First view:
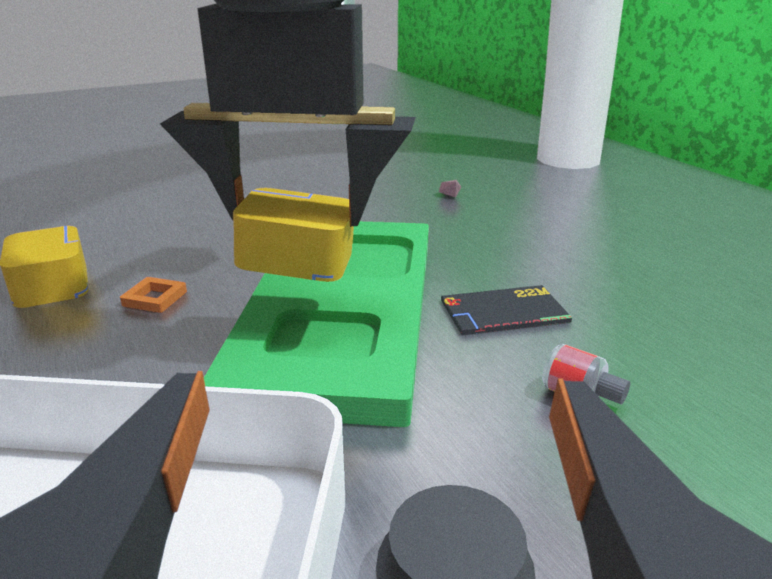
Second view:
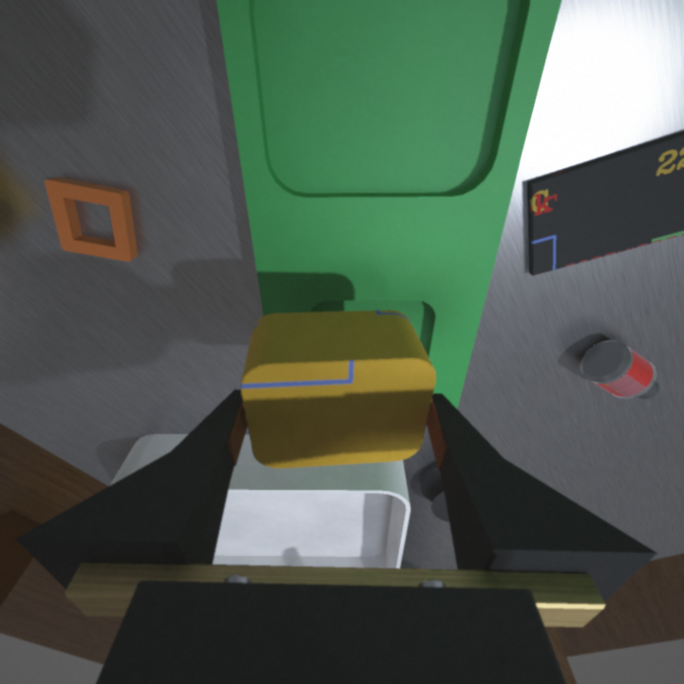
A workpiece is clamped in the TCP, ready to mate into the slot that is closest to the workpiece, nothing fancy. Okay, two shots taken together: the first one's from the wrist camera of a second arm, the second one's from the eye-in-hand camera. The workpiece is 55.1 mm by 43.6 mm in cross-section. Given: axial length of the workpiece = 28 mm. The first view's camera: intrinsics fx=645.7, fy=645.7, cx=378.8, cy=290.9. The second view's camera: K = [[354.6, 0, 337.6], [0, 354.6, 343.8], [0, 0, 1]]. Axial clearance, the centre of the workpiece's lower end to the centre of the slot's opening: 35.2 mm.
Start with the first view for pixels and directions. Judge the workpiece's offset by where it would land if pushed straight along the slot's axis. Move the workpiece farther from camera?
No

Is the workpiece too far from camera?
Yes

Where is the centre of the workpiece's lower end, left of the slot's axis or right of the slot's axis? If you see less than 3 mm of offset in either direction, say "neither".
left

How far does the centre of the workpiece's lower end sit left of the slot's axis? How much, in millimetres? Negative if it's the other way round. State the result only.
12.5

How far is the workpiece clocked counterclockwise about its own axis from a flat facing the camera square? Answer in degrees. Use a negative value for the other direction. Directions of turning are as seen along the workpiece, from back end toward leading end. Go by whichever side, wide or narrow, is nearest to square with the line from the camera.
-13

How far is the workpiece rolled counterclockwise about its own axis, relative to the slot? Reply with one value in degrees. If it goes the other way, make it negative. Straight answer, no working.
-1

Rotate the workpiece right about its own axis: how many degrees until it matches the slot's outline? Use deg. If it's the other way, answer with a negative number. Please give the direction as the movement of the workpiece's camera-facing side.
1

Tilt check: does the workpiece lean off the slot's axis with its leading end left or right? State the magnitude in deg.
left, 6 degrees

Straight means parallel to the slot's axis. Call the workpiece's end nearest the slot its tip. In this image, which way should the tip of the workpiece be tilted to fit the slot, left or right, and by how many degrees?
Right, 6 degrees

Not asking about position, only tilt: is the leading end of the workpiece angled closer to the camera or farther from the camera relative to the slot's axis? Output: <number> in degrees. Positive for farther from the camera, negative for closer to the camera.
1
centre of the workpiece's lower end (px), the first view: (294, 257)
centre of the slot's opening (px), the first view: (323, 332)
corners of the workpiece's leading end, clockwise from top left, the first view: (255, 234), (353, 248), (339, 284), (229, 268)
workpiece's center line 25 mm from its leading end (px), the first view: (296, 212)
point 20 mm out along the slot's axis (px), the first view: (322, 299)
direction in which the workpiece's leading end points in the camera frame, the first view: [-0.09, 0.88, 0.47]
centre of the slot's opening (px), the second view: (370, 343)
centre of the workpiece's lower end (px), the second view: (333, 363)
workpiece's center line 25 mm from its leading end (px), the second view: (338, 412)
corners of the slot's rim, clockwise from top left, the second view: (307, 300), (438, 300), (424, 380), (312, 380)
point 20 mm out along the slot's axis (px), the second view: (373, 370)
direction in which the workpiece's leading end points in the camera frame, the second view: [-0.09, -0.56, 0.82]
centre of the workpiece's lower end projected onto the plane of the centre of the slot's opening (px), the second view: (335, 315)
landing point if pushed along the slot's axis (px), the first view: (299, 316)

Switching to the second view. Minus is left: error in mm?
-15.7 mm

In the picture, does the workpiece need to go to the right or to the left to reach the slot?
It needs to go to the right.
